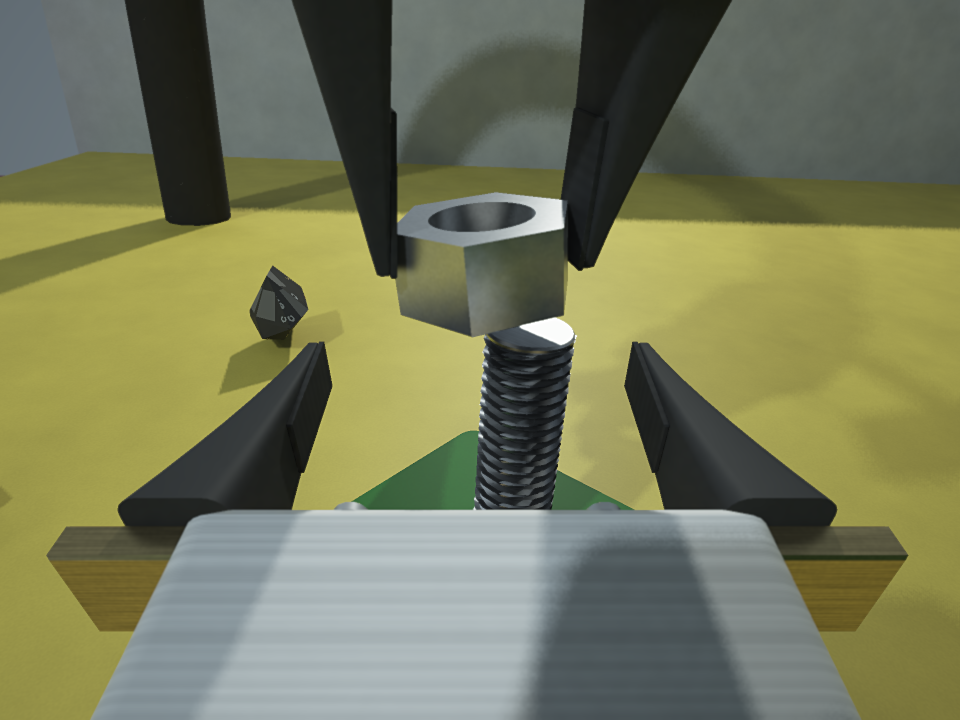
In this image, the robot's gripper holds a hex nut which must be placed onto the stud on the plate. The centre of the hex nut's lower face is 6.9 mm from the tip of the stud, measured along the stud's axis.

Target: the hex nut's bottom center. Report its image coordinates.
x=487, y=297

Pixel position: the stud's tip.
x=530, y=329

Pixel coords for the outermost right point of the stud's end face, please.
x=573, y=332

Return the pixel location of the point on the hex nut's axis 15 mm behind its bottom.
x=482, y=226

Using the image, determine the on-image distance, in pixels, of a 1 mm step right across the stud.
4.7

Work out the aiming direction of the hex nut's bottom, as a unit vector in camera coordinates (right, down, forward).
[0.08, 0.87, 0.48]

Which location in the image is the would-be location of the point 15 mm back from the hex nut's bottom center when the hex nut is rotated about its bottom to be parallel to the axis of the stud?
x=492, y=225

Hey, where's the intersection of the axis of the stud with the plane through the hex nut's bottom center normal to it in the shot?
x=533, y=298

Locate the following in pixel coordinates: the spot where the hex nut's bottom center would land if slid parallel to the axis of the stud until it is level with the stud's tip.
x=485, y=327

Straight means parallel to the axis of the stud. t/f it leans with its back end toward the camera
true

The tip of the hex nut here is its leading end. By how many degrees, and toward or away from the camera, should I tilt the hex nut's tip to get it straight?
2 degrees, toward the camera.

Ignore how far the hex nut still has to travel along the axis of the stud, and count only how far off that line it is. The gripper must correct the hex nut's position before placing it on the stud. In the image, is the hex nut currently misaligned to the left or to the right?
To the left

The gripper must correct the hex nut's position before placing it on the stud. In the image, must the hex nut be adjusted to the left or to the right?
To the right

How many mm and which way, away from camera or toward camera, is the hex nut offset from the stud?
1.3 mm toward the camera.

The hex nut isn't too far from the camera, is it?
No, it isn't.

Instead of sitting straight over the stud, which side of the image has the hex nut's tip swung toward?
Right

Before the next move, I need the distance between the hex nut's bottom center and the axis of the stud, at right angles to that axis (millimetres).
9.6 mm
